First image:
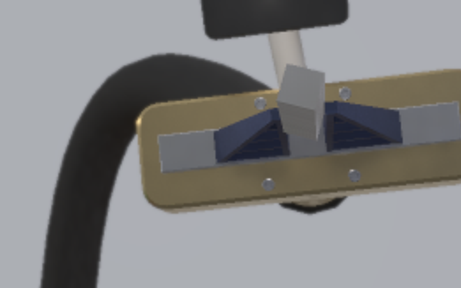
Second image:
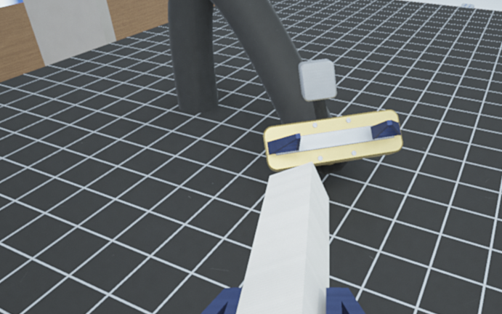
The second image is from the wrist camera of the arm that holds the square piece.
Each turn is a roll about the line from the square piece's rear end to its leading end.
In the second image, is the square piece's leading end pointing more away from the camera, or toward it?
away
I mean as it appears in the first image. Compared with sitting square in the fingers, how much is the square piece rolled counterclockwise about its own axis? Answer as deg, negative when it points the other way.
-21.0
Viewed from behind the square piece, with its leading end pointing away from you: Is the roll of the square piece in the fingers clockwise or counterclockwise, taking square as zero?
counterclockwise
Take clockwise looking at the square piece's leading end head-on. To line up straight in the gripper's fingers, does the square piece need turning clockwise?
no
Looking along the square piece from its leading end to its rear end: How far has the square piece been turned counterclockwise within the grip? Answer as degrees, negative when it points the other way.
-21.0
